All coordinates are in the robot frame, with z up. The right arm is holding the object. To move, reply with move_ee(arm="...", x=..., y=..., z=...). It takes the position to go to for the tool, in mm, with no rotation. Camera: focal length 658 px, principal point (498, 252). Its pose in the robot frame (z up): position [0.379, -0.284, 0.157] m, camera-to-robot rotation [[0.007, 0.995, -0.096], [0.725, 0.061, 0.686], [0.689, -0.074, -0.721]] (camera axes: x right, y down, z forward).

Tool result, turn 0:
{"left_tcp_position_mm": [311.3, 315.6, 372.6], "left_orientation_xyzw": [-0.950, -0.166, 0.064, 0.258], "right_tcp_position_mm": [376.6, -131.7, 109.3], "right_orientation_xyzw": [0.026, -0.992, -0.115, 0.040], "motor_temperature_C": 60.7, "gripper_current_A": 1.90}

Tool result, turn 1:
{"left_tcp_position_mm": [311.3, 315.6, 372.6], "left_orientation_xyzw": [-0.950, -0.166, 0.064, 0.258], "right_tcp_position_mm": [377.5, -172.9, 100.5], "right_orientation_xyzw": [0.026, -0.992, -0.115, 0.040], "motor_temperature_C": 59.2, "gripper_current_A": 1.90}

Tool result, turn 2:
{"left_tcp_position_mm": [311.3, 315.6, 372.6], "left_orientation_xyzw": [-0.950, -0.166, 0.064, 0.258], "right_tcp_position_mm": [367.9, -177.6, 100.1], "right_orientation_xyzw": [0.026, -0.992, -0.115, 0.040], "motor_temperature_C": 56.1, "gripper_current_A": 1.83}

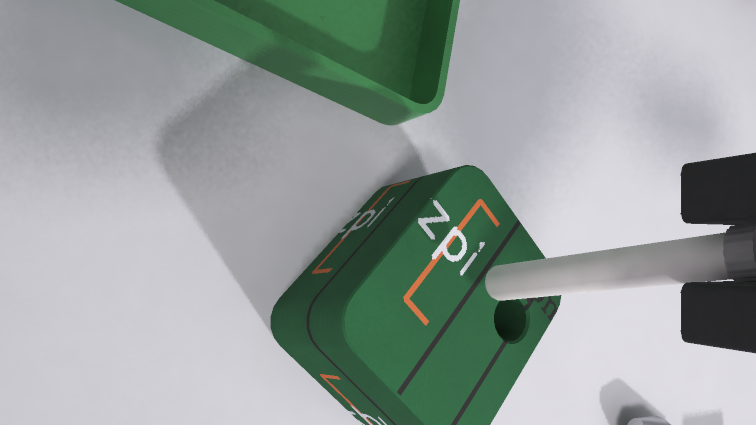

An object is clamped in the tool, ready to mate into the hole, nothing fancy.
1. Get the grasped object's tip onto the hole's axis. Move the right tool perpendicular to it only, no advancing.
move_ee(arm="right", x=376.1, y=-161.3, z=100.1)
